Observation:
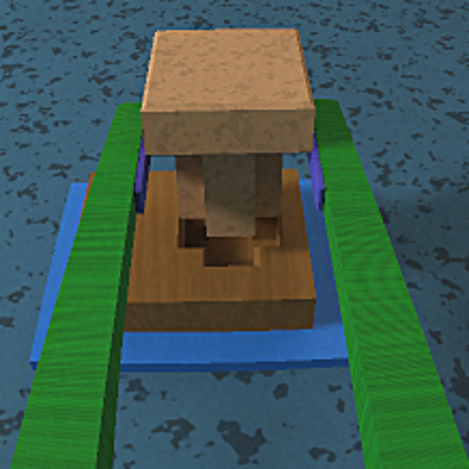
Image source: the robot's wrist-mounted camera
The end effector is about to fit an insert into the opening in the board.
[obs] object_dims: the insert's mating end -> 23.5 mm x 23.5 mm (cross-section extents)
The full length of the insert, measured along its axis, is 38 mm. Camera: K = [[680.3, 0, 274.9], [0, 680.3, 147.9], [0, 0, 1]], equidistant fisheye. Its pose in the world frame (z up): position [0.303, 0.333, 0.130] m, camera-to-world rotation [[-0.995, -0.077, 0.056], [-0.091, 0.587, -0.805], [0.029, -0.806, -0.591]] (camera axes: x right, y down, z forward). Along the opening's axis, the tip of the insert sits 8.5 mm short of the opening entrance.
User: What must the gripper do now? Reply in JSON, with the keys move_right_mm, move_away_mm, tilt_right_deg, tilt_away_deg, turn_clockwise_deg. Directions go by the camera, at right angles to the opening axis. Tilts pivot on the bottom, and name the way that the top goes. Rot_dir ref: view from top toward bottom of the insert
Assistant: {"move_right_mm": 0.0, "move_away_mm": -0.1, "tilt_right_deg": 0, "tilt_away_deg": 0, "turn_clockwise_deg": 0}

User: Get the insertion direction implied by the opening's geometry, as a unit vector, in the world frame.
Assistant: [0.00, 0.00, -1.00]

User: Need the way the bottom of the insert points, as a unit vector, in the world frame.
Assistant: [0.00, -0.01, -1.00]
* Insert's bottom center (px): (229, 202)
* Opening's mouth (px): (230, 228)
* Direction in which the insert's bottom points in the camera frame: [-0.03, 0.80, 0.59]
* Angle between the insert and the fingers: 90°
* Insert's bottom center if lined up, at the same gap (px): (230, 202)
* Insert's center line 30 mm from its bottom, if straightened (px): (228, 95)
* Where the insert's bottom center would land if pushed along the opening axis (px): (230, 228)
